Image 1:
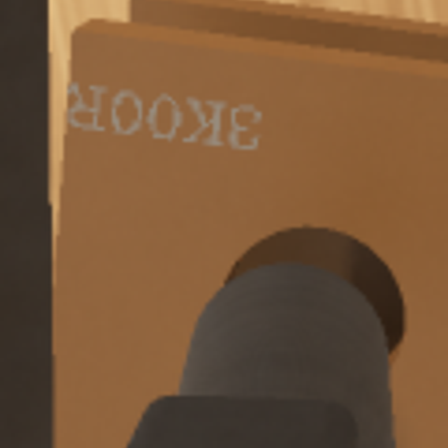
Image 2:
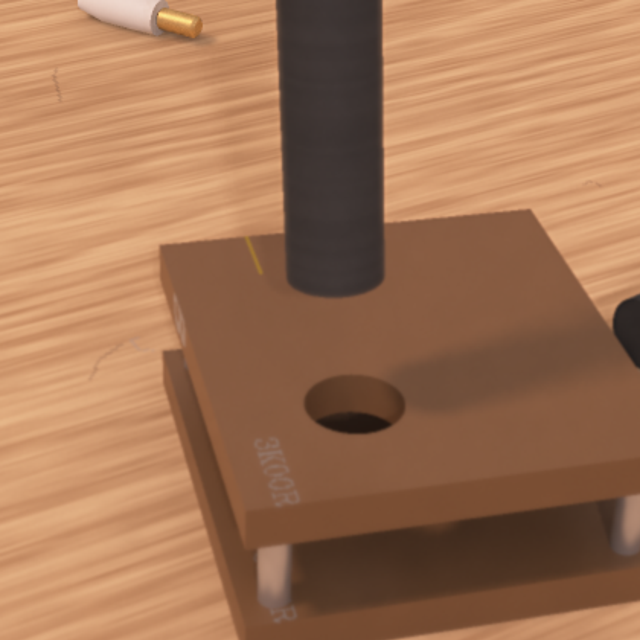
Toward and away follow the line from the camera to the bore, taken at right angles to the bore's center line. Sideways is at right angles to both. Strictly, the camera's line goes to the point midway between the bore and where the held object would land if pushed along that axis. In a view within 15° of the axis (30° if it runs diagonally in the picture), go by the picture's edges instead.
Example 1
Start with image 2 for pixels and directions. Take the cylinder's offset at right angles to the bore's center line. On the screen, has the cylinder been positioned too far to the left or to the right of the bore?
It has been positioned too far to the left.

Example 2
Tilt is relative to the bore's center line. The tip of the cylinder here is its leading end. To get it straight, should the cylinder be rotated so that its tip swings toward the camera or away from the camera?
Away from the camera

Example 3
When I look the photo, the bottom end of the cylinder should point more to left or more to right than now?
left
